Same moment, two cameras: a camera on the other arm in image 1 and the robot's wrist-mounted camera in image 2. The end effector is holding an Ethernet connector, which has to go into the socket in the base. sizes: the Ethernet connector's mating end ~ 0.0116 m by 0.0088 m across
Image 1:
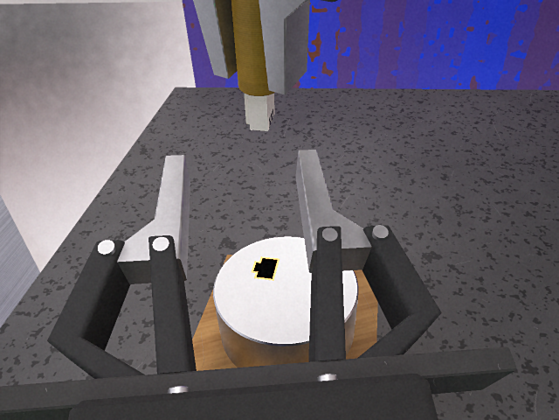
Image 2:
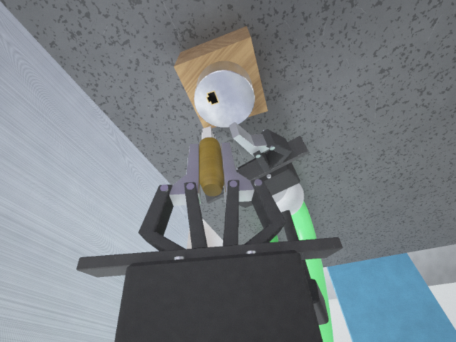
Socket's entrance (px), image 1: (267, 268)
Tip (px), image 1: (262, 122)
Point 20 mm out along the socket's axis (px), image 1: (264, 234)
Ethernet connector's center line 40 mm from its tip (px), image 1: (257, 8)
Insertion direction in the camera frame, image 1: [0.04, 0.79, 0.61]
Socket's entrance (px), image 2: (213, 98)
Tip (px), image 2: (209, 132)
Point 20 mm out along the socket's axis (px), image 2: (212, 107)
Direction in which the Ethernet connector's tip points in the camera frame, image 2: [-0.09, -0.74, 0.66]
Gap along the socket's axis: 70 mm
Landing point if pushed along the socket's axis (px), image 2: (212, 93)
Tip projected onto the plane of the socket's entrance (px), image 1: (271, 261)
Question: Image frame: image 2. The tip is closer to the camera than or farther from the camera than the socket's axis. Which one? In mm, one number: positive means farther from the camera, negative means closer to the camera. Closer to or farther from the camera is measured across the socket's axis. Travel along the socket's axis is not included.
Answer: -5
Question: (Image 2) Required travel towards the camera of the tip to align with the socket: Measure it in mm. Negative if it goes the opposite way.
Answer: -5
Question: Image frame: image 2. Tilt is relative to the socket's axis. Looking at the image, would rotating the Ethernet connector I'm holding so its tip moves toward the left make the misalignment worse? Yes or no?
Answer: Yes
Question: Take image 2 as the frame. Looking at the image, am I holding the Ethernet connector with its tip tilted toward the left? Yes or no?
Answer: Yes
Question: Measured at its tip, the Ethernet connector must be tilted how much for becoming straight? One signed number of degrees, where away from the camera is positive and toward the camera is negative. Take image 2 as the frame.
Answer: +4°
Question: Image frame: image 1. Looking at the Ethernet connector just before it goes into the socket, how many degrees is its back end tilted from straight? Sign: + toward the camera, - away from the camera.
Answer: +6°
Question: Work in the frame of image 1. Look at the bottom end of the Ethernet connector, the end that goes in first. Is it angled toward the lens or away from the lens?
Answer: away
